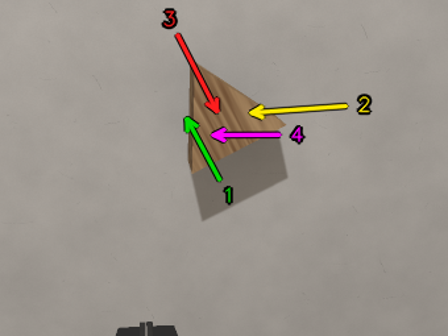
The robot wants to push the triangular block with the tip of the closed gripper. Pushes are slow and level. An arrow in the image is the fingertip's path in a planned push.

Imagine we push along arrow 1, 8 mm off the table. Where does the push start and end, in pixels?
From (219, 179) to (187, 119)

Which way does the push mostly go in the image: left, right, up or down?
up

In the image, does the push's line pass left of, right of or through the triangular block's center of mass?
Left of it

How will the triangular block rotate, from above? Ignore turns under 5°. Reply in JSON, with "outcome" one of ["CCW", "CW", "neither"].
{"outcome": "CW"}
